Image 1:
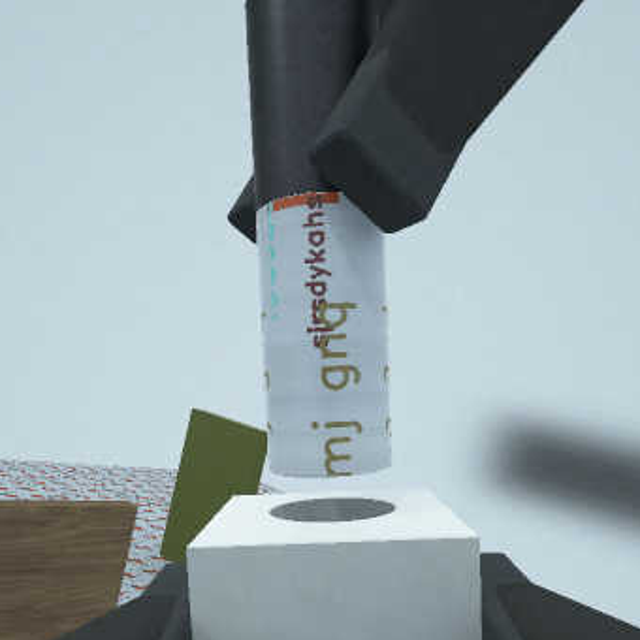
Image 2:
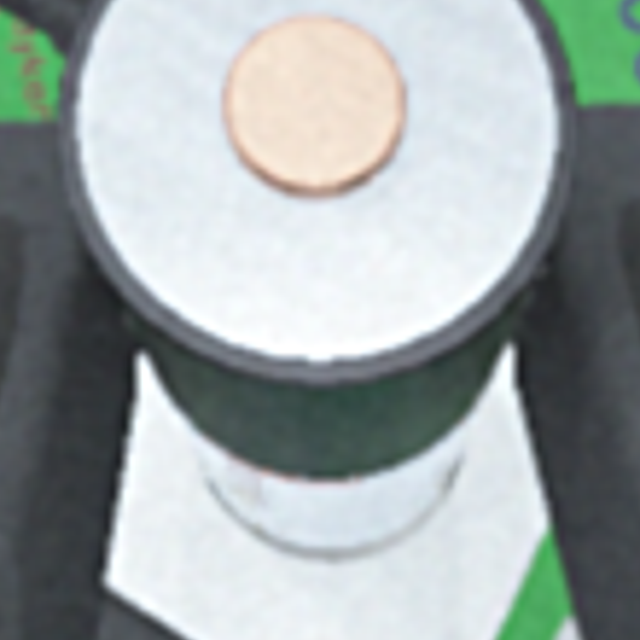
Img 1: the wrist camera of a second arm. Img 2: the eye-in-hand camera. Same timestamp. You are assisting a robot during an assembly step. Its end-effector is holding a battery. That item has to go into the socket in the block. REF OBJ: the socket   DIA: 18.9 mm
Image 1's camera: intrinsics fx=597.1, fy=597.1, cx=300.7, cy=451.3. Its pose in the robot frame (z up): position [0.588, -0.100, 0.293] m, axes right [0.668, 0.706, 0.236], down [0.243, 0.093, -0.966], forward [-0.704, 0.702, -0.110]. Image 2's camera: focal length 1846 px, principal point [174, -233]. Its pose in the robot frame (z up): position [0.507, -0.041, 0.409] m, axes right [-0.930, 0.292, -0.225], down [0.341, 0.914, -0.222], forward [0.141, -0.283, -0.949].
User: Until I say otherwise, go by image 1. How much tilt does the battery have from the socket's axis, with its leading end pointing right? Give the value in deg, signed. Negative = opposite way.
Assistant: 0
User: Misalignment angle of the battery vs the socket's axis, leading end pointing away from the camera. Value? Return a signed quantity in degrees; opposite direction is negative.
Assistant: 0
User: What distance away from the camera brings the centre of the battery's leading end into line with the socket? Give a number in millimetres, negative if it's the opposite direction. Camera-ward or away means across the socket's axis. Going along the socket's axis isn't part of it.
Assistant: 0
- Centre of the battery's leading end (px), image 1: [330, 469]
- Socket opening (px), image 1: [332, 508]
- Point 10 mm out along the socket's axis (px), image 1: [329, 442]
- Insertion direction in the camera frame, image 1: [0.05, 0.99, 0.09]
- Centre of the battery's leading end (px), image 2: [325, 398]
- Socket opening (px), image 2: [328, 413]
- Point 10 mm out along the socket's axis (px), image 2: [327, 390]
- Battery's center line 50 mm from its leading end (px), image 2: [318, 215]
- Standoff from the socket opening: 6 mm
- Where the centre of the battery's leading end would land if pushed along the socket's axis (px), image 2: [325, 411]
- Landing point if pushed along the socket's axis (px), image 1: [332, 509]
